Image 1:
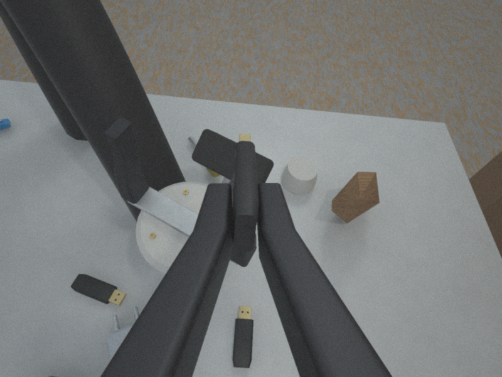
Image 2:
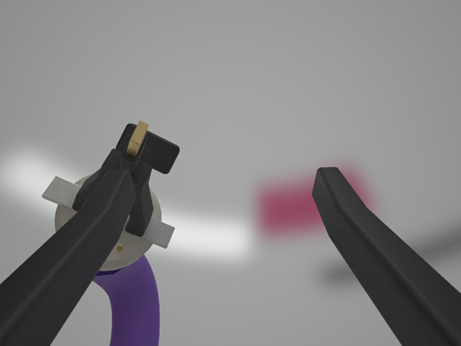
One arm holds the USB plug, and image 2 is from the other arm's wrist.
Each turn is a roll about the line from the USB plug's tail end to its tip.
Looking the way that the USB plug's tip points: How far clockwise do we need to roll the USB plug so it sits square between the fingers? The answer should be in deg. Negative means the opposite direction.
-4.4
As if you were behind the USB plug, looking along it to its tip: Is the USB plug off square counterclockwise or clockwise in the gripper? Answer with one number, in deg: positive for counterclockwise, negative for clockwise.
-4.4
